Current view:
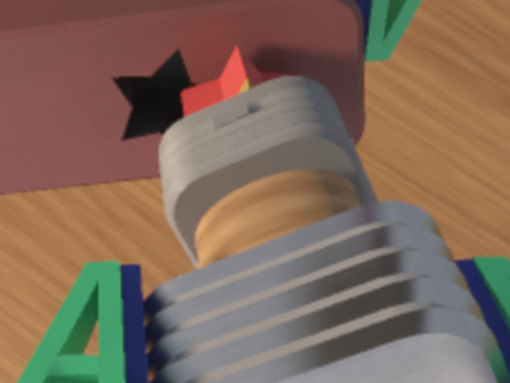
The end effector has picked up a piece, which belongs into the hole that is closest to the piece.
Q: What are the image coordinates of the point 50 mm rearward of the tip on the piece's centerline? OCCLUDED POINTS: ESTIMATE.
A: (309, 352)
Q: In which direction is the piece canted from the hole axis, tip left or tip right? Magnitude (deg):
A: left, 2.2°
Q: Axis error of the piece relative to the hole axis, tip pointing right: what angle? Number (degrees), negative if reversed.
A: -2.2
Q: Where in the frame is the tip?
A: (241, 98)
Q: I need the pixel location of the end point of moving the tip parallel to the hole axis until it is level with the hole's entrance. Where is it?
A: (241, 95)
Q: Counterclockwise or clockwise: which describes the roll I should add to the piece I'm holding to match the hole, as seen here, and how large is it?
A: Clockwise, 18.5°.
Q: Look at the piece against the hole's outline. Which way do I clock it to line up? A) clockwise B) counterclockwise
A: A
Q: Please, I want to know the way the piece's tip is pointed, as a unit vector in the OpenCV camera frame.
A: [-0.01, -0.53, 0.85]
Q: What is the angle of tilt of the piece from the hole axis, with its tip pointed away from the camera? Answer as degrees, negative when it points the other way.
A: -3.1
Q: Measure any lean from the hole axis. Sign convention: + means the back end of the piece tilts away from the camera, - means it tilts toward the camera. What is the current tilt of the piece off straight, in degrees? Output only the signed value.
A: +3.1
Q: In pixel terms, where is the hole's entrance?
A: (166, 103)
